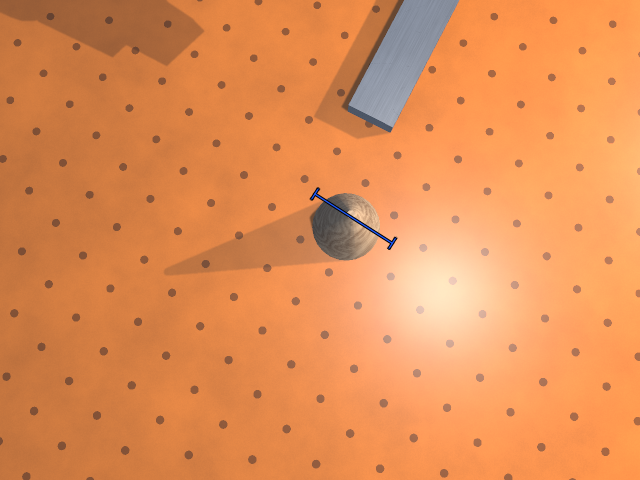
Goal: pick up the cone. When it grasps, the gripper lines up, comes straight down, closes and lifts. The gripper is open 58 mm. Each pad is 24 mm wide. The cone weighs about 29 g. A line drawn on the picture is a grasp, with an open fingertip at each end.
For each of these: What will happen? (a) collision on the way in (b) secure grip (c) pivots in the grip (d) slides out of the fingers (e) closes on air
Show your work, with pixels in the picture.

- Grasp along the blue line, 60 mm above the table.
Open fingertips: [314, 193] and [392, 243]
Way in: clear.
The fingers overlap it by 4 mm from their tips.
Width at the pads: 8 mm
Once gripped, the pads press on it about 20° from head-on.
Weight: about 29 g
Center of mass: [347, 223], 0 mm horizontally from the middle of where it's gripped
The pads can hold that.
Answer: b
